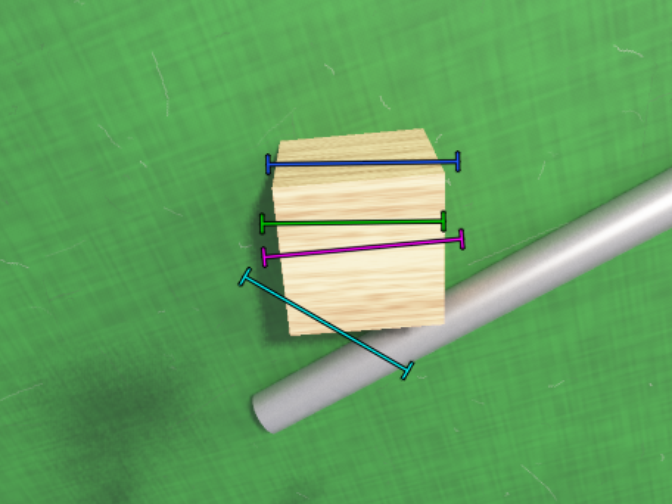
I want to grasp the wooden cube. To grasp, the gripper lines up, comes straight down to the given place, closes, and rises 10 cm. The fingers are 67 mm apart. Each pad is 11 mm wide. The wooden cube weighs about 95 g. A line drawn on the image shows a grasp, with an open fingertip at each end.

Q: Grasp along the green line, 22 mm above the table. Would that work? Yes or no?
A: Yes
